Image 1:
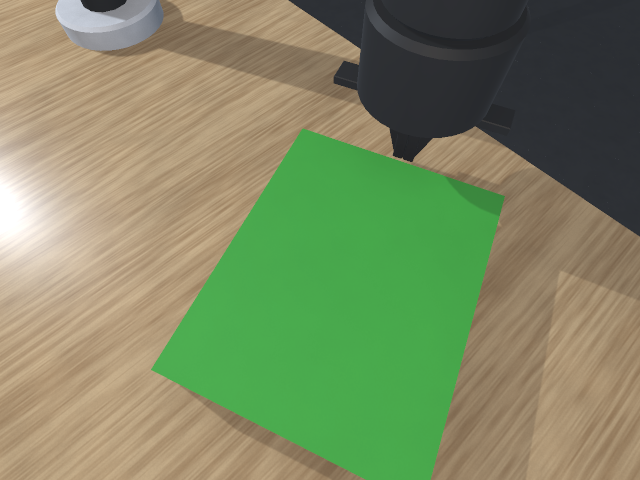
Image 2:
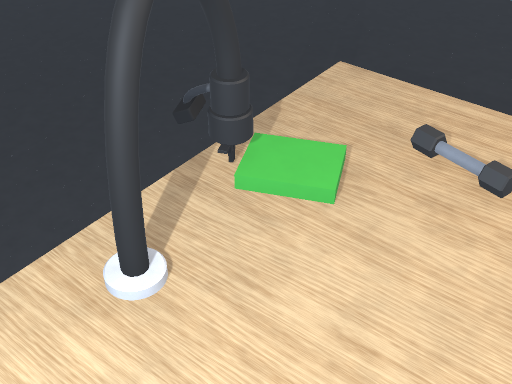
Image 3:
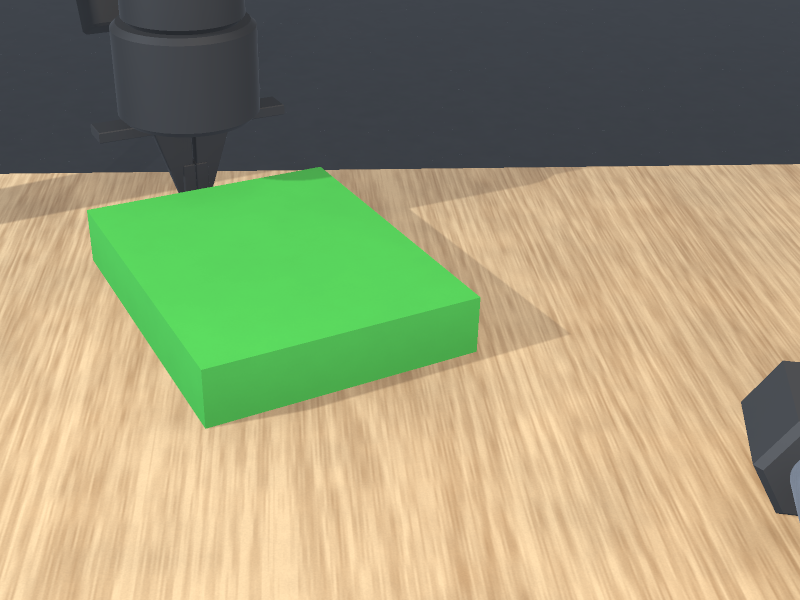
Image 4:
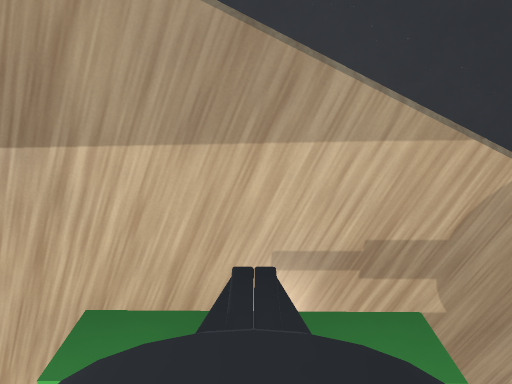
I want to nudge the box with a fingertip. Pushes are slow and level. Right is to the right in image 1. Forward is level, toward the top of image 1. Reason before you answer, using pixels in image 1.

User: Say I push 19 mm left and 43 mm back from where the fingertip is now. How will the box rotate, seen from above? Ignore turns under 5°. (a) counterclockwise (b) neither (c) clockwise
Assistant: Center of mass: (346, 283)
Path: (403, 155) to (382, 204)
The line of the push goes through the center of mass.
That leaves almost no lever to turn it.
Answer: b
